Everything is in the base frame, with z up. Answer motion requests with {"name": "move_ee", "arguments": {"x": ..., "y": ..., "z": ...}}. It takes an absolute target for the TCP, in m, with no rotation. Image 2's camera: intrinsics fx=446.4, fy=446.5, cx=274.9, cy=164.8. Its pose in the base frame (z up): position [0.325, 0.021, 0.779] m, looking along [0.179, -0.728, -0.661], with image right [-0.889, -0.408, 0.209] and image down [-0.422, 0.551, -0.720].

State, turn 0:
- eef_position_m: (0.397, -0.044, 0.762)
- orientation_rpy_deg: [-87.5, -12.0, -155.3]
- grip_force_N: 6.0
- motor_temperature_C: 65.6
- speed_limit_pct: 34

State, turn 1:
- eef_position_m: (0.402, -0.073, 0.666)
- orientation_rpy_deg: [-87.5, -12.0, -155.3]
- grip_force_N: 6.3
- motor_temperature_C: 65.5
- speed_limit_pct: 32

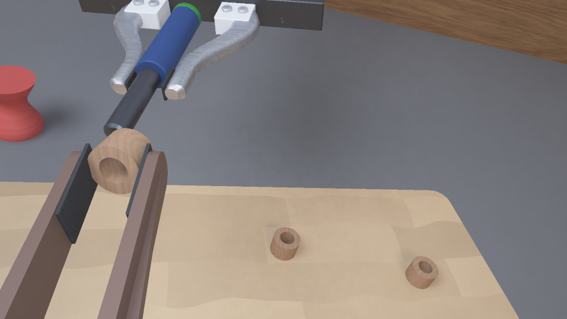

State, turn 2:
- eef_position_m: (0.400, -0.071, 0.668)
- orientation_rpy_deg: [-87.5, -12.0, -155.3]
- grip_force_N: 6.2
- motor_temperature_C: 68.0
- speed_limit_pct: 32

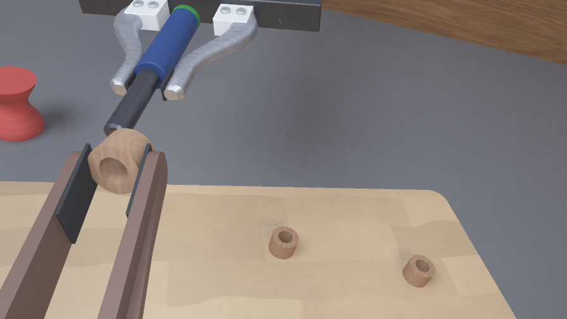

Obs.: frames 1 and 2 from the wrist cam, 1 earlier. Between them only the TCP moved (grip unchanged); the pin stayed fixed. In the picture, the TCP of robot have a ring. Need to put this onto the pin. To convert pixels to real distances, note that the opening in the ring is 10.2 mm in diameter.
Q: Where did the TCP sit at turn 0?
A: (0.397, -0.044, 0.762)

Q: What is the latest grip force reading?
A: 6.2 N

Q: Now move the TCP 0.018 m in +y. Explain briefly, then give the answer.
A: Now at (0.400, -0.071, 0.668)
Move by (0.000, 0.018, 0.000)
x: 0.400 + 0.000 = 0.400
y: -0.071 + 0.018 = -0.053
z: 0.668 + 0.000 = 0.668
=> {"name": "move_ee", "arguments": {"x": 0.400, "y": -0.053, "z": 0.668}}
